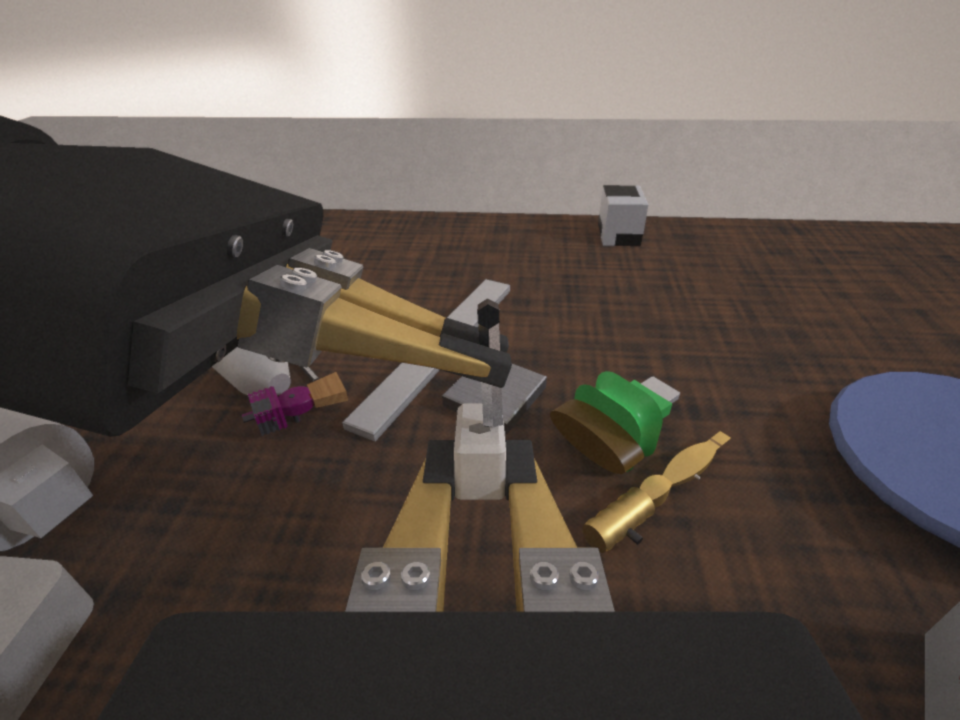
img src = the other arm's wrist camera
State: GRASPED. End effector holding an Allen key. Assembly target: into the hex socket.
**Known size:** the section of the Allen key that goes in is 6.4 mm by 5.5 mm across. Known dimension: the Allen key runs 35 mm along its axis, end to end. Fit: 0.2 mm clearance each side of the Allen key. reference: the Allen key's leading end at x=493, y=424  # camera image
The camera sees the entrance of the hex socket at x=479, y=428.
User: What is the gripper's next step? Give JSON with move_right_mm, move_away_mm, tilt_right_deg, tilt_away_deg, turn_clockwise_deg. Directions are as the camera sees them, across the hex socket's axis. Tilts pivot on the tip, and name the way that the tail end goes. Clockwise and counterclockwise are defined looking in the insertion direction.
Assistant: {"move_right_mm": -3.8, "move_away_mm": -0.5, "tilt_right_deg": 3, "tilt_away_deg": -7, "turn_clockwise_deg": 0}
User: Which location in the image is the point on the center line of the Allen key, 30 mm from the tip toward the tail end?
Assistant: x=488, y=318
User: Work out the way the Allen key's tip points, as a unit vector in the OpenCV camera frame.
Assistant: [0.05, 0.98, 0.21]
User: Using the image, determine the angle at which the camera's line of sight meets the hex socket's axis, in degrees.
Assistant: 63°
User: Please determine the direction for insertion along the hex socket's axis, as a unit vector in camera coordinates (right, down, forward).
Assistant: [0.00, 0.94, 0.34]
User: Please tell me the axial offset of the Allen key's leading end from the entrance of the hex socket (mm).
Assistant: 1.1 mm
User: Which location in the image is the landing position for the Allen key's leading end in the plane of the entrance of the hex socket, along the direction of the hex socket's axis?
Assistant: x=493, y=427
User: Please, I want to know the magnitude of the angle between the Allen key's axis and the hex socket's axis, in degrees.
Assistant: 8°
